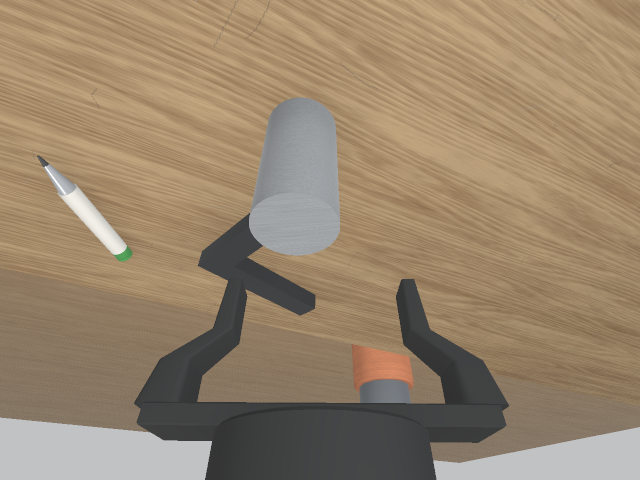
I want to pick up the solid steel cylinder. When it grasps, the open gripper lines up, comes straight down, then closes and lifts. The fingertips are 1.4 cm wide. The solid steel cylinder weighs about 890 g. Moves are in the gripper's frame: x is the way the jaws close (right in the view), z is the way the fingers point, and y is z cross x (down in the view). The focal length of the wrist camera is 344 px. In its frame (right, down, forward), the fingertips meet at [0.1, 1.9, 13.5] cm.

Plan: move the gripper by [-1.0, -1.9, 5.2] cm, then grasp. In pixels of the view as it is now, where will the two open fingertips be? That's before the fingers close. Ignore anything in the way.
[232, 165] and [366, 166]

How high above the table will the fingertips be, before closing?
6.5 cm

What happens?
It slips out as the fingers close.

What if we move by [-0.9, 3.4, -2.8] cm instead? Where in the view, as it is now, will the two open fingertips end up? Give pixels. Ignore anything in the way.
[226, 391] and [371, 392]

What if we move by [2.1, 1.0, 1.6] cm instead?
[301, 271] and [436, 271]

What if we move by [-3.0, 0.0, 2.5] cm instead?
[185, 238] and [321, 239]

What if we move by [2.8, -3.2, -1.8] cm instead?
[313, 279] and [522, 280]

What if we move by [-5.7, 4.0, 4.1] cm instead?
[166, 264] and [273, 265]

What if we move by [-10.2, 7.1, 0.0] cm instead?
[81, 357] and [190, 358]

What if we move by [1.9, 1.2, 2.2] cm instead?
[298, 262] and [429, 262]

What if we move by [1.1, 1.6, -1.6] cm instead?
[272, 343] and [423, 344]
